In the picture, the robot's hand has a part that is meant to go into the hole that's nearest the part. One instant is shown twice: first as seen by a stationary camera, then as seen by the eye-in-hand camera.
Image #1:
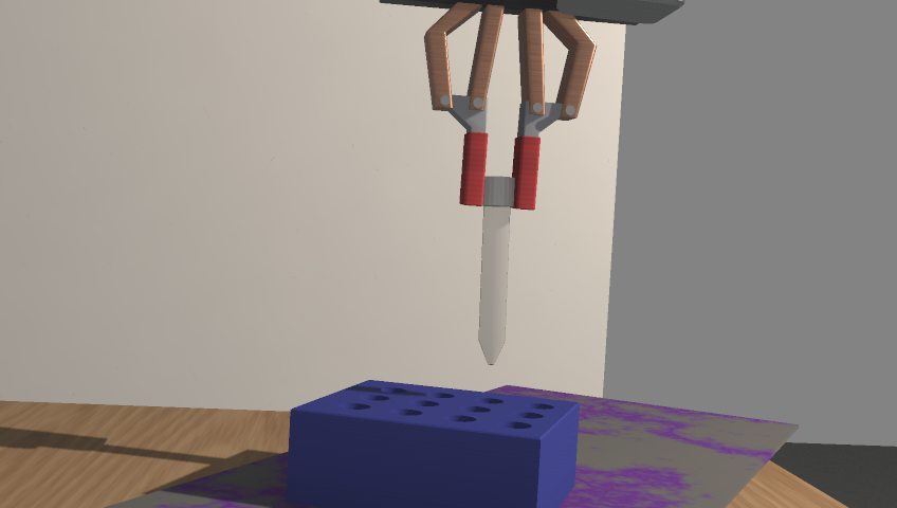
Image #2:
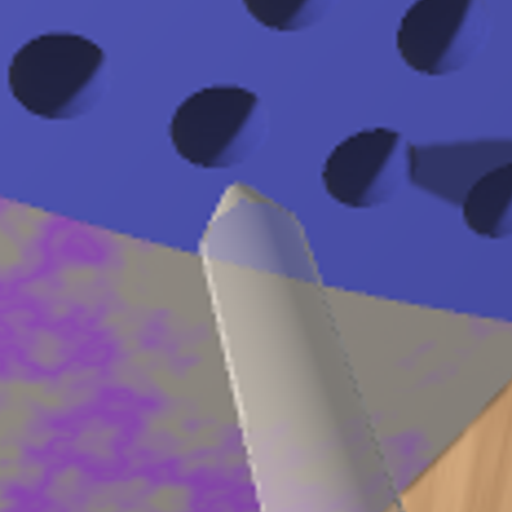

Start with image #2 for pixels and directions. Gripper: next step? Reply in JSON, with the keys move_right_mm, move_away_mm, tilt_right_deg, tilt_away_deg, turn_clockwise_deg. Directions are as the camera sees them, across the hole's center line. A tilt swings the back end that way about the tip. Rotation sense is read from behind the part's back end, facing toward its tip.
{"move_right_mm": 0.1, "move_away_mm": -0.1, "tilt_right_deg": 0, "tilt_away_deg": -2, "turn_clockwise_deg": 0}
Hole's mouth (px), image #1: [488, 400]
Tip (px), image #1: [490, 364]
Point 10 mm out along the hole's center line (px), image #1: [490, 379]
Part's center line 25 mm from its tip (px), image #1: [492, 311]
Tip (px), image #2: [237, 192]
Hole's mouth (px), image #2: [220, 127]
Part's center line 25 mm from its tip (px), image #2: [272, 311]
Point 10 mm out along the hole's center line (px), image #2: [230, 163]
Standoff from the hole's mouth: 17.2 mm
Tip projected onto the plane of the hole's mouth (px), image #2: [220, 128]
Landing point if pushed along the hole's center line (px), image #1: [488, 400]
